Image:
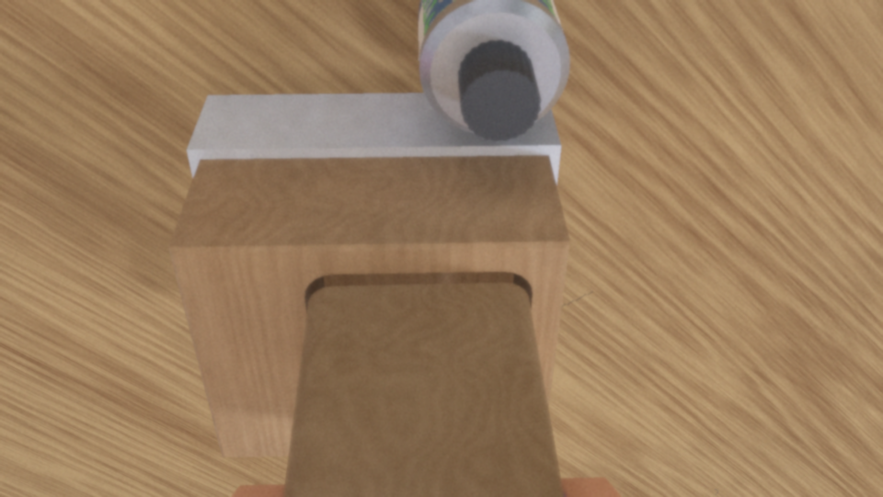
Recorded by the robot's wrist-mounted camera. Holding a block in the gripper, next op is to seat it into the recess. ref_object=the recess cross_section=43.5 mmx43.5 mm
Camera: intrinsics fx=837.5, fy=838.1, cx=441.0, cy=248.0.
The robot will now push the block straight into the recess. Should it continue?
Yes. It's lined up and straight, so slide it straight in.
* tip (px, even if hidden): (420, 361)
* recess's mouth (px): (419, 354)
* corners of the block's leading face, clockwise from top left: (308, 287), (528, 282), (515, 424), (326, 429)
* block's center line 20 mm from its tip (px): (421, 441)
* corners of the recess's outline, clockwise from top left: (301, 274), (534, 270), (520, 422), (321, 426)
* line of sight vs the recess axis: 46°
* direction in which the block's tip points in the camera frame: [-0.04, -0.62, 0.78]
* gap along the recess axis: 1.8 mm
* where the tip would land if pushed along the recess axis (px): (419, 355)
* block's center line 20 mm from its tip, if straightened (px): (421, 441)
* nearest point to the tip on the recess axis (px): (420, 360)
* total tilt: 1°
